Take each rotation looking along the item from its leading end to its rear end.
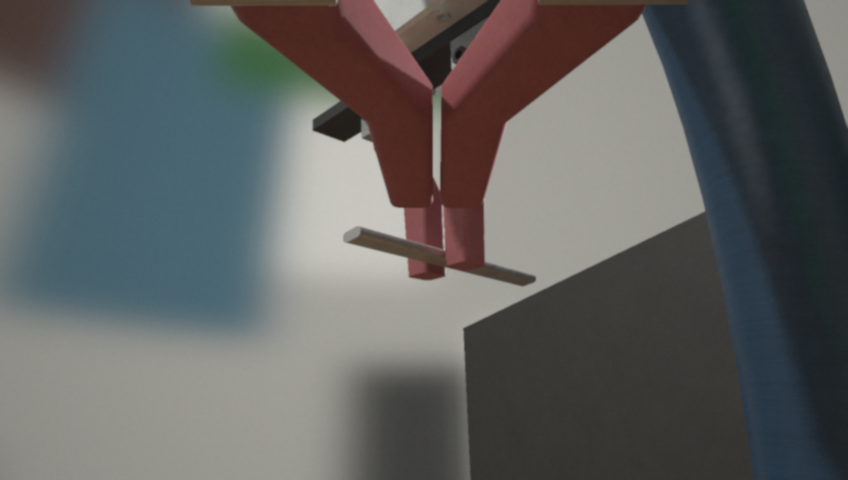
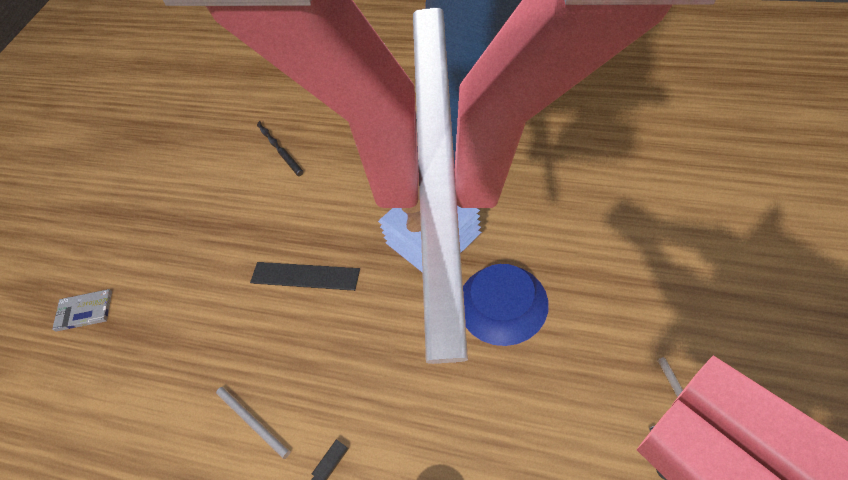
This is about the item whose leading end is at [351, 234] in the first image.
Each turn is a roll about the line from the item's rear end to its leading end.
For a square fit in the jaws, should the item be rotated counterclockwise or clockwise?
clockwise
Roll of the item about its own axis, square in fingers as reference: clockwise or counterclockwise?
counterclockwise
